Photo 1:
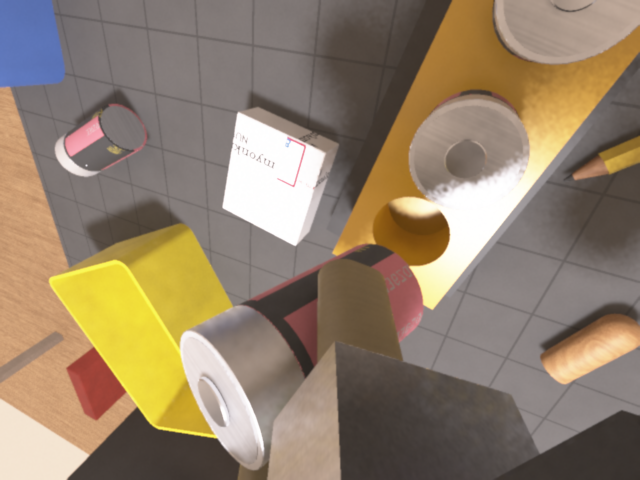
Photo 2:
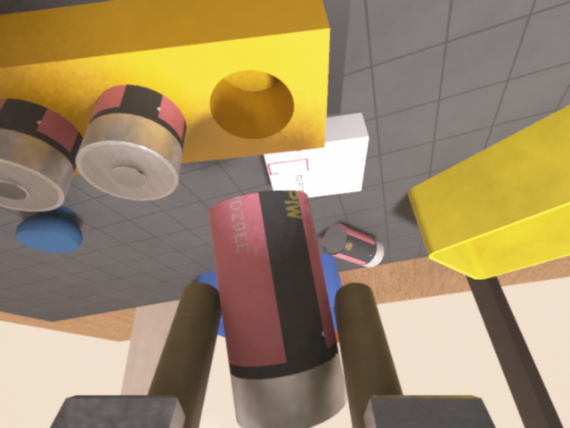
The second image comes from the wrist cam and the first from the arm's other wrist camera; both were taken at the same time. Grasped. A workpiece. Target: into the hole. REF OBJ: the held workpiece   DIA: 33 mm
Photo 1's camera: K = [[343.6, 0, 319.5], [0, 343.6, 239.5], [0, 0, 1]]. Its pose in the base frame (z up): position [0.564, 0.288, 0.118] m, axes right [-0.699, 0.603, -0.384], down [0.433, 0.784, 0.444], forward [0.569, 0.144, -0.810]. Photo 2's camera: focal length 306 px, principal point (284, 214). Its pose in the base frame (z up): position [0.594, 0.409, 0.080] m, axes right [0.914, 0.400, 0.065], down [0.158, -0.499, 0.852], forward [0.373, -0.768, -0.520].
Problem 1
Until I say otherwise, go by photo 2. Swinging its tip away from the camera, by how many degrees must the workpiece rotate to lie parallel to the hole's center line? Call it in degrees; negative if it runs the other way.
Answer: 20

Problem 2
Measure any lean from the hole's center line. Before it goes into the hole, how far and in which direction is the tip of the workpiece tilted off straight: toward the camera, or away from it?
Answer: 20° toward the camera

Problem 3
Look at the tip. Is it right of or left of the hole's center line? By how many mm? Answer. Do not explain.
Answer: Right, 2 mm

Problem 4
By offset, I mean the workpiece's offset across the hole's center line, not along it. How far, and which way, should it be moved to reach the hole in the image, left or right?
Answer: 2 mm left

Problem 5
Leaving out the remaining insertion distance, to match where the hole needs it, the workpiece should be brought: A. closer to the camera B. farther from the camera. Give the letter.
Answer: A

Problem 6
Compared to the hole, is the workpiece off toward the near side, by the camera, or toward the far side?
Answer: Toward the far side, 2 mm.

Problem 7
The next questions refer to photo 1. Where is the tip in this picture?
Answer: (379, 289)

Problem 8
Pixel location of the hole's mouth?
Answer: (409, 233)

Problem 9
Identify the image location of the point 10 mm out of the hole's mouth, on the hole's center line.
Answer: (405, 243)

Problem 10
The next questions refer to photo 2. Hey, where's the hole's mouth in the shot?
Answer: (252, 108)

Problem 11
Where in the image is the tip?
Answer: (259, 204)

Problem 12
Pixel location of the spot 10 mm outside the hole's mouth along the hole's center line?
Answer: (252, 126)

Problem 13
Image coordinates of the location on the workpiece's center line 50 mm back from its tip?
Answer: (285, 364)

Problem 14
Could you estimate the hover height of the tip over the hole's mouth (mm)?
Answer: 44 mm

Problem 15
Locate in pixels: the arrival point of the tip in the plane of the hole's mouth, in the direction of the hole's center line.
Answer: (256, 112)

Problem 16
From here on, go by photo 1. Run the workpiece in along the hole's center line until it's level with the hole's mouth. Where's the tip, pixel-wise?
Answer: (403, 233)
